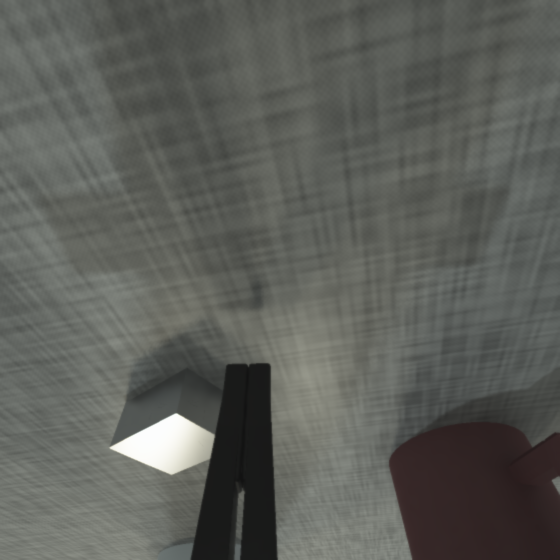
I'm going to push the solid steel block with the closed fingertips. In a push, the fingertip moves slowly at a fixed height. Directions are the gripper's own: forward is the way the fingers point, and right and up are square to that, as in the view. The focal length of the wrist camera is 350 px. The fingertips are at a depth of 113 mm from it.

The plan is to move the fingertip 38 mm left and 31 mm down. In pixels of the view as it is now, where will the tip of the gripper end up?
[155, 423]

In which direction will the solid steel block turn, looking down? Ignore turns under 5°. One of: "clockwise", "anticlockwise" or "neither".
anticlockwise

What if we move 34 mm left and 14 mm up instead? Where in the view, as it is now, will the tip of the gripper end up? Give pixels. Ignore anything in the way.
[131, 342]
